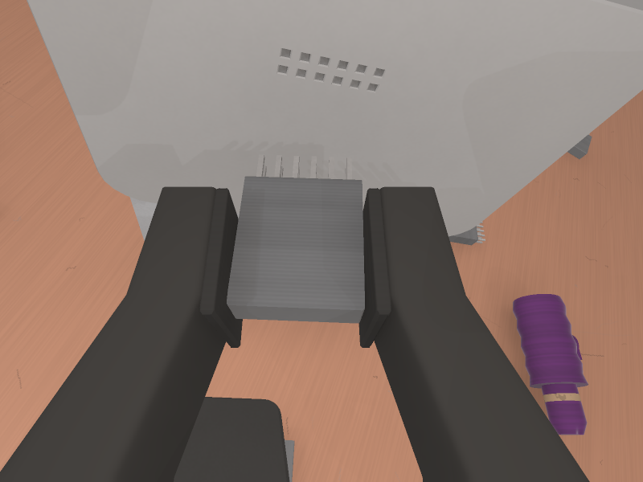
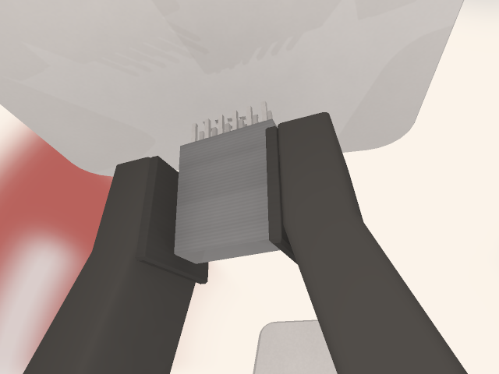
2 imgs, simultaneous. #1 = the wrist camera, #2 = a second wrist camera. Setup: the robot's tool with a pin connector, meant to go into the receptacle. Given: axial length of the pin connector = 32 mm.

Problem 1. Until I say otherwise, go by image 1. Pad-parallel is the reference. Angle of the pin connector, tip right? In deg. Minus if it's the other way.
2
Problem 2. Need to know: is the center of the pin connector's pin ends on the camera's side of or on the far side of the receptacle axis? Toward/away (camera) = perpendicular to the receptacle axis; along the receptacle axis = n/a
Far side
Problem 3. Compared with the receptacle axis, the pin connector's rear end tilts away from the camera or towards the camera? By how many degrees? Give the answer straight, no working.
0°
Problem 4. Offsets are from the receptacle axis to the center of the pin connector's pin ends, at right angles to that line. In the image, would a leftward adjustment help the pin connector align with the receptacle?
No
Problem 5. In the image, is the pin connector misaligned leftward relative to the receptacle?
Yes
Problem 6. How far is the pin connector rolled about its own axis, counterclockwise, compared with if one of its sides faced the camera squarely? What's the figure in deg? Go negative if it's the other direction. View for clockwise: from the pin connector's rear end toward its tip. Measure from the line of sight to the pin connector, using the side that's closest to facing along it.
3
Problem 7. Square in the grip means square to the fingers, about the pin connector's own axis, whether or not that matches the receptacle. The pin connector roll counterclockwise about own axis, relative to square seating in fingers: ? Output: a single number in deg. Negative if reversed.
0
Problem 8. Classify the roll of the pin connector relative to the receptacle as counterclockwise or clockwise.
Counterclockwise
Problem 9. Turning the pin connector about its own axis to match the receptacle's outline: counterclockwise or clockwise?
Clockwise
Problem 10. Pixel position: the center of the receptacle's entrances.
(331, 71)
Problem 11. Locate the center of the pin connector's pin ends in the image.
(305, 163)
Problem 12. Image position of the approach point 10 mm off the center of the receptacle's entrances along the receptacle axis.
(331, 111)
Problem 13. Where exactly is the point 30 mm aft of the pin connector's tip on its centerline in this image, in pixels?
(296, 304)
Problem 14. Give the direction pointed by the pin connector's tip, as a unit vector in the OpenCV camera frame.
[0.04, -0.88, 0.47]
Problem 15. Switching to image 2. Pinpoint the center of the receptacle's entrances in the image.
(237, 123)
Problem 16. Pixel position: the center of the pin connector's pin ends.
(231, 118)
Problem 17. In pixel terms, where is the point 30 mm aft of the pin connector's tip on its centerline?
(234, 242)
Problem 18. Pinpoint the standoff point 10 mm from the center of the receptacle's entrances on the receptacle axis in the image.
(237, 153)
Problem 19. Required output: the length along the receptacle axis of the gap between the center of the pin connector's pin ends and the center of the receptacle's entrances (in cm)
1.0 cm
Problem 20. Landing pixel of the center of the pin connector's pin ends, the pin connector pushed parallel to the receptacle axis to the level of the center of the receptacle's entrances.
(231, 86)
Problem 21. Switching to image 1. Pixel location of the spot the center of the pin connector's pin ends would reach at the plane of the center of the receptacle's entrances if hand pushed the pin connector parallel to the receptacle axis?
(306, 126)
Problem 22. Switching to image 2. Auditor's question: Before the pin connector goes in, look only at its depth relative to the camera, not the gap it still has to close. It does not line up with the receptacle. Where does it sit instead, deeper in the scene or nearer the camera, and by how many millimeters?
Nearer the camera, 15 mm
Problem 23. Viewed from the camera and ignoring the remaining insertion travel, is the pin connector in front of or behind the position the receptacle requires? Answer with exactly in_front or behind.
in_front
